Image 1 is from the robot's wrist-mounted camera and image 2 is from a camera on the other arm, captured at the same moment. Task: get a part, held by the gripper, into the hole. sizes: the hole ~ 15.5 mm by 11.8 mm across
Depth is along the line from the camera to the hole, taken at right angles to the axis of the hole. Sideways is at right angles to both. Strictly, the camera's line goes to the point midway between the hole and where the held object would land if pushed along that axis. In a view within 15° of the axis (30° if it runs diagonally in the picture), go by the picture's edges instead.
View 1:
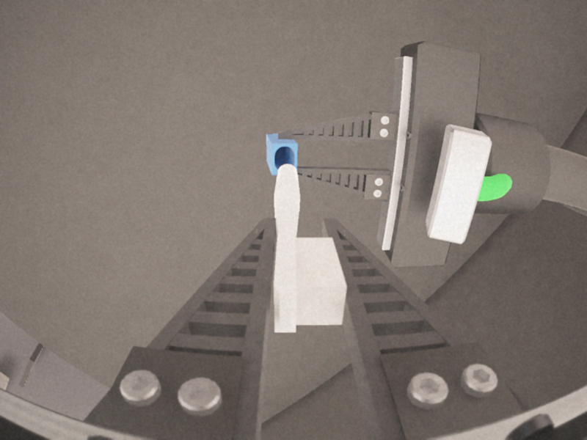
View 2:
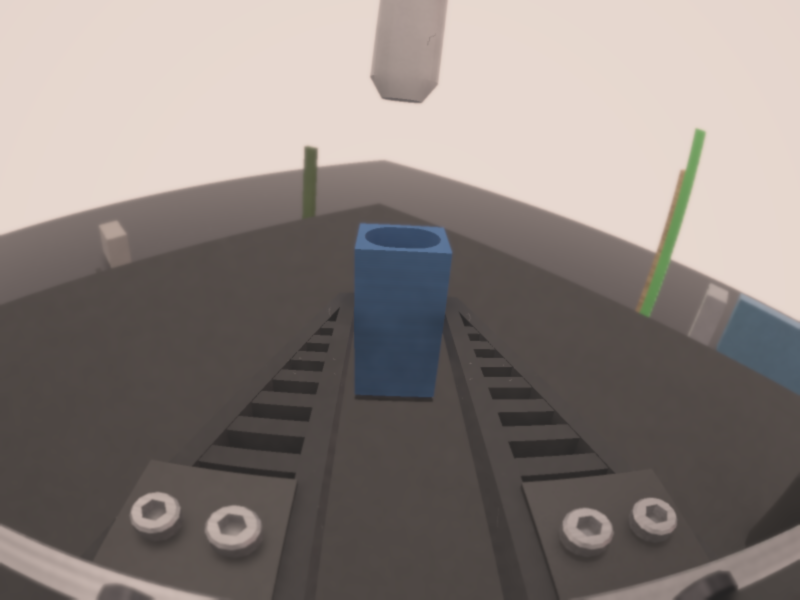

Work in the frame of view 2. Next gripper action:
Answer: Swing the part's rear end 3 deg left and 9 deg to the near side, pivoting on its leading end. Move the part 1.8 mm right and 2.4 mm to the near side. Then push it straight in.
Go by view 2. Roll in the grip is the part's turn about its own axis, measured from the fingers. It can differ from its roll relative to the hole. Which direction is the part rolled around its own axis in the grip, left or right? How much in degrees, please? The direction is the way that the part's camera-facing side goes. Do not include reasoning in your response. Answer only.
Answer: 0 deg
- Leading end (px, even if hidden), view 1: [287, 175]
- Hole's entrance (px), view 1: [284, 159]
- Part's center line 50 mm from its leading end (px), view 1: [286, 209]
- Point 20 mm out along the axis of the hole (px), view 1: [290, 168]
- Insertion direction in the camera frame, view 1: [-0.17, -0.42, 0.89]
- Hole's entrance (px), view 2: [402, 237]
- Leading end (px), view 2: [401, 100]
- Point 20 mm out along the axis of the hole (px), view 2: [409, 138]
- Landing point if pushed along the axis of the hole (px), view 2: [394, 232]
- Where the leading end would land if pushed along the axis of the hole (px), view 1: [280, 162]
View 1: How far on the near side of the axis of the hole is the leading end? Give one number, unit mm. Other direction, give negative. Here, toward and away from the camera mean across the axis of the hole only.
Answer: -0.4
